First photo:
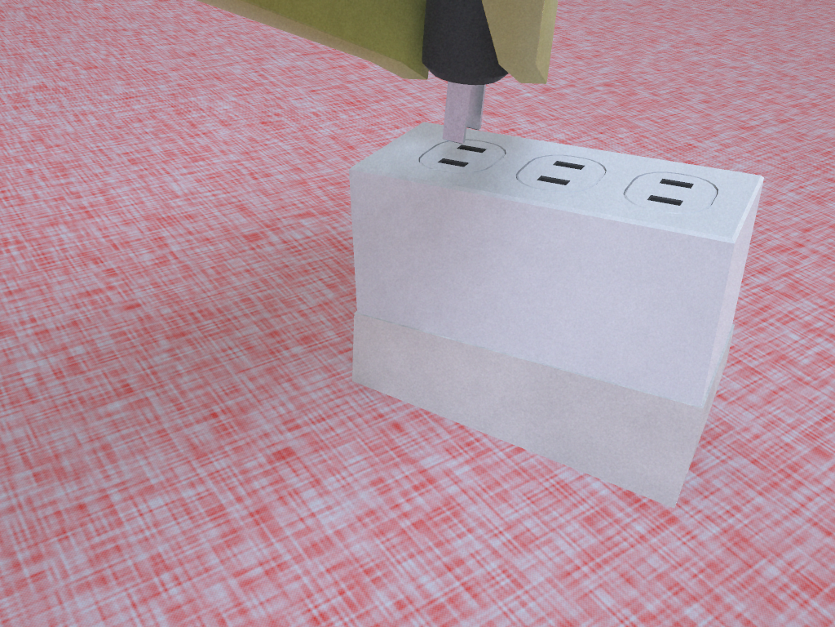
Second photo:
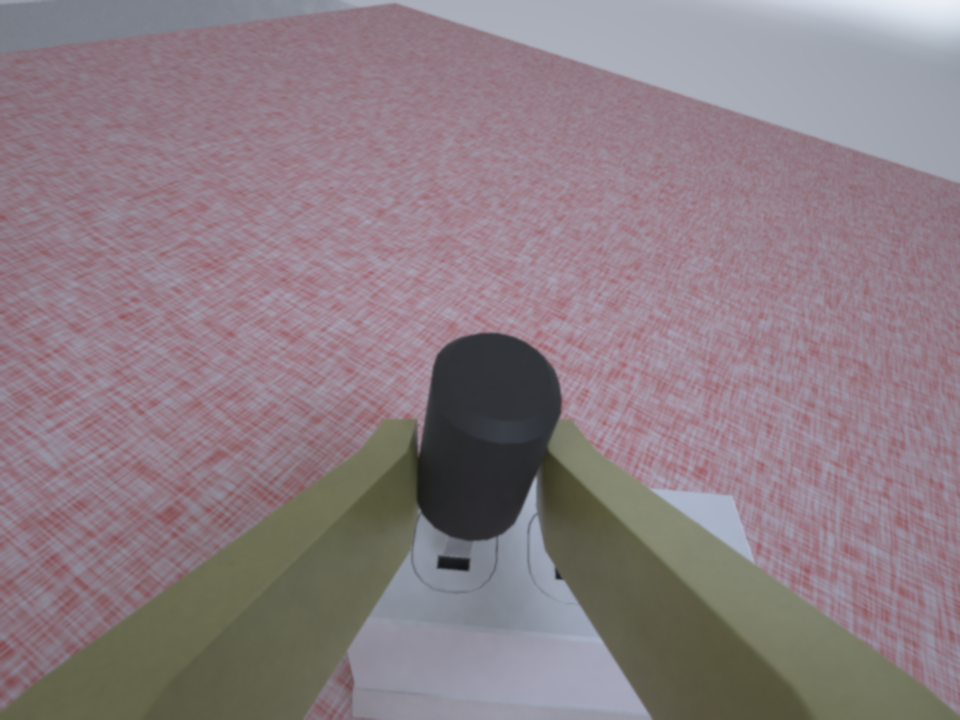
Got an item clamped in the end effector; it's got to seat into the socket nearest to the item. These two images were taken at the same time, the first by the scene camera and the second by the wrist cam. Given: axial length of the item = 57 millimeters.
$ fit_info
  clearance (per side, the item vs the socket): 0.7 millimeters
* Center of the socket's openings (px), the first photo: [462, 155]
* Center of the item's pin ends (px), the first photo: [461, 134]
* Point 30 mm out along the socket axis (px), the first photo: [464, 51]
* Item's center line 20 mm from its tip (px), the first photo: [469, 65]
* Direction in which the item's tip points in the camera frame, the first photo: [-0.07, 0.83, 0.55]
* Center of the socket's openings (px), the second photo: [455, 540]
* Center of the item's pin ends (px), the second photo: [456, 530]
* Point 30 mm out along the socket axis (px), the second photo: [461, 473]
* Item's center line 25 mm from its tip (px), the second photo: [472, 473]
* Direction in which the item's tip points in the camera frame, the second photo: [-0.17, 0.73, 0.66]
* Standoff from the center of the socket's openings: 7 mm
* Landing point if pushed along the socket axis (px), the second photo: [455, 543]
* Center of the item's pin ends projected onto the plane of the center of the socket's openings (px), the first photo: [461, 156]

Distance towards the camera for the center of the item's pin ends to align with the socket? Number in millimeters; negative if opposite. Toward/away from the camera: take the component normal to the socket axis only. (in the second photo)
-1

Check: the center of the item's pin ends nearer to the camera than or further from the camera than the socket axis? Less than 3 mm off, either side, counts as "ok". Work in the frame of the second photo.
ok

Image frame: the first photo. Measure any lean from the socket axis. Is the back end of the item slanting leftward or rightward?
It slants rightward.

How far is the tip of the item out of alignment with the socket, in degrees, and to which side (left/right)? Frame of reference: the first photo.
5.0 degrees, left

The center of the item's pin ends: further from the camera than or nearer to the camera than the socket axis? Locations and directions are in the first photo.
Nearer

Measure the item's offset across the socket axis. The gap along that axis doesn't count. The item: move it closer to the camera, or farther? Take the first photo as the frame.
Farther
